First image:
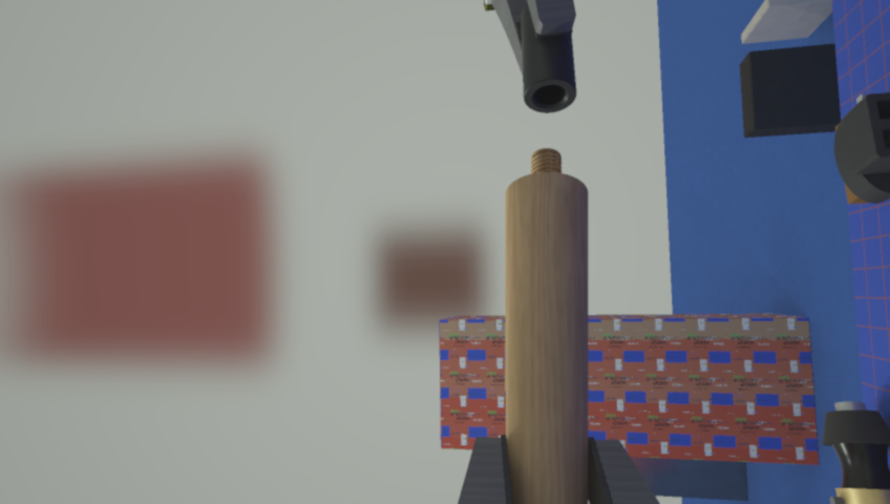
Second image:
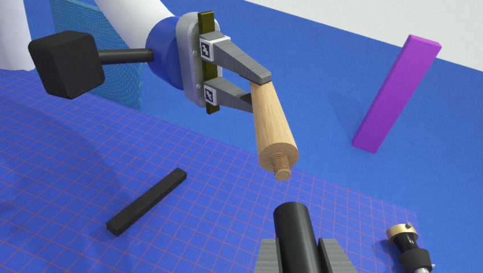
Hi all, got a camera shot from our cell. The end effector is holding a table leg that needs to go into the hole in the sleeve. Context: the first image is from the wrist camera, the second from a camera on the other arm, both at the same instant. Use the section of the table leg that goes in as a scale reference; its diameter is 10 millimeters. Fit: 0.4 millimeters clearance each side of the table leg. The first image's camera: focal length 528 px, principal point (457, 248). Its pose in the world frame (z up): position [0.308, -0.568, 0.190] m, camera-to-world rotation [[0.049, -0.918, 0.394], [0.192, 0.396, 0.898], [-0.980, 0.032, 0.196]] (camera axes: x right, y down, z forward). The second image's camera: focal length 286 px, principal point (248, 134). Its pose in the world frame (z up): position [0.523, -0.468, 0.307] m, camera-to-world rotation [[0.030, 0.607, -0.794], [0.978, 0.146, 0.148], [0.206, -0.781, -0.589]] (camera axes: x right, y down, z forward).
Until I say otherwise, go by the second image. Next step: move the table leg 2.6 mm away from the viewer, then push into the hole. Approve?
Not yet. Tilt the table leg's tail end 2° to the right and 4° away from the viewer, pivoting on its tip. Then make that move, and slide it straight in.
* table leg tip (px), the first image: (546, 156)
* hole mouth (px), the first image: (550, 97)
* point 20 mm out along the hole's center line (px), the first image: (552, 145)
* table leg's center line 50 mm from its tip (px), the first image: (546, 299)
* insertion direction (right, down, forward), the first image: [0.02, -0.92, 0.40]
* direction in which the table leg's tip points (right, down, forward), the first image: [0.07, -0.89, 0.44]
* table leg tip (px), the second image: (283, 175)
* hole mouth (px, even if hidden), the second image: (290, 212)
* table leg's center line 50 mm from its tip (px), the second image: (270, 124)
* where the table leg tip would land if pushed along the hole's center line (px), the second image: (289, 209)
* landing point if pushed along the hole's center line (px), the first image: (543, 95)
